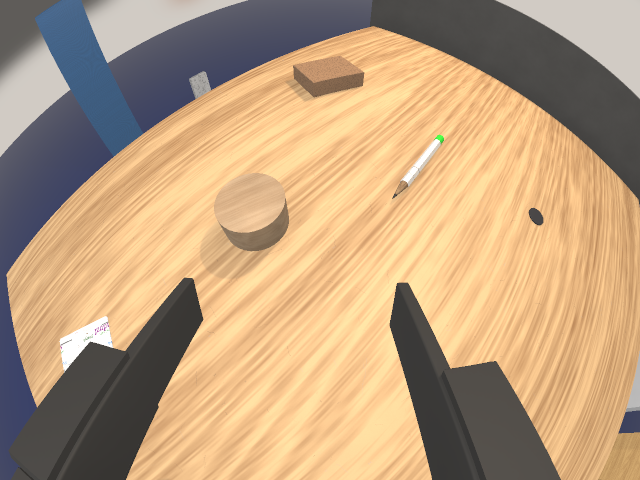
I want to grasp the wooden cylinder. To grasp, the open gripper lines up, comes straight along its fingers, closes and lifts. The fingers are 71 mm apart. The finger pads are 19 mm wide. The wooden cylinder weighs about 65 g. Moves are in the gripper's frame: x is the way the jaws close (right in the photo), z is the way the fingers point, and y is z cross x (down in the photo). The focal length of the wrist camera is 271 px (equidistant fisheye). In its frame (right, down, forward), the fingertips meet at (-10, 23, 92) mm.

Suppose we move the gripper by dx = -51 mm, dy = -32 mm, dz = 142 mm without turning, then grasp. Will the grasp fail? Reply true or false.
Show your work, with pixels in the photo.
Open fingertips: (208, 168) and (290, 165)
Their height above the table: 59 mm
Way in: clear.
Between the pads: nothing. They close 23 mm to the side of it.
Answer: true
